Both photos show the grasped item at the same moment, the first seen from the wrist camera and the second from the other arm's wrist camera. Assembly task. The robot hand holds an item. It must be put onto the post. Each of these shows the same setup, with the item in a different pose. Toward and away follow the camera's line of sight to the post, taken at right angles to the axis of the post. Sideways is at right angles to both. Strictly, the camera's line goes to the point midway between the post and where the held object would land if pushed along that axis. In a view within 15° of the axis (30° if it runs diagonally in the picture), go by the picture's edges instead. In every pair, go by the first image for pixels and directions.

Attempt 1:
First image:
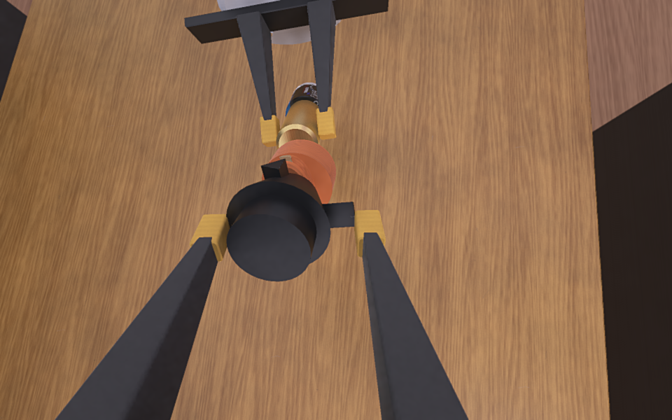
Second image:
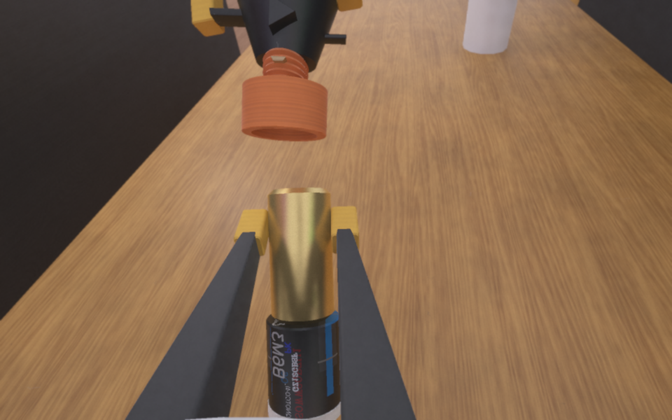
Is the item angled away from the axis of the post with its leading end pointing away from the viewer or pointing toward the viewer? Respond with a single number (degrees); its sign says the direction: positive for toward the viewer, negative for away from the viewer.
-2

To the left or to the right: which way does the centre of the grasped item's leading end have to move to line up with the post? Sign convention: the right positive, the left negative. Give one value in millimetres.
-7
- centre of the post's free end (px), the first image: [296, 146]
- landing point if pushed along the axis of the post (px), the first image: [308, 151]

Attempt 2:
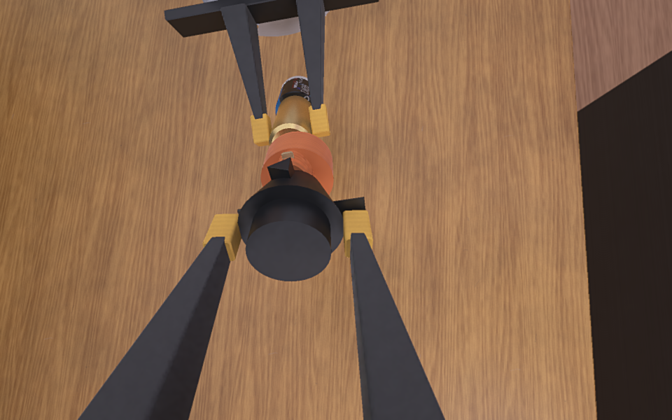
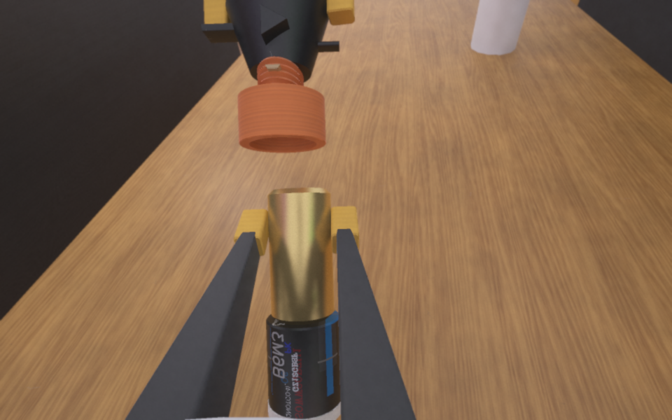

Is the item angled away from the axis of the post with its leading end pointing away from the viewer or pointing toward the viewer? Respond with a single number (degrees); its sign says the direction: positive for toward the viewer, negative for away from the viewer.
0

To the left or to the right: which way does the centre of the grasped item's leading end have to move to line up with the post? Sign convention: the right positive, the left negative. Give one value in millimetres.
-6
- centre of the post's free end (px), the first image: [290, 145]
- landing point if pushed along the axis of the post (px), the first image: [301, 146]

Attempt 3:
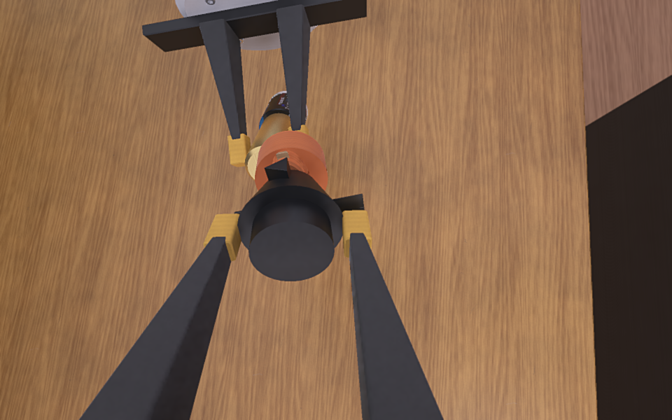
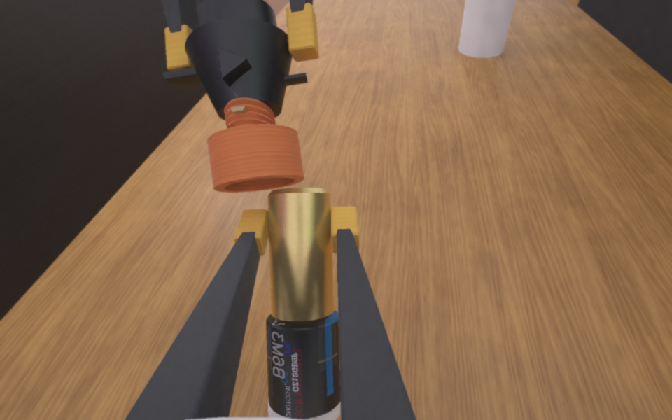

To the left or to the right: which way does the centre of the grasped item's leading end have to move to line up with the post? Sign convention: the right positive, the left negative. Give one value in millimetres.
-10
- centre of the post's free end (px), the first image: [267, 168]
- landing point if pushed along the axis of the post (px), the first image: [292, 159]
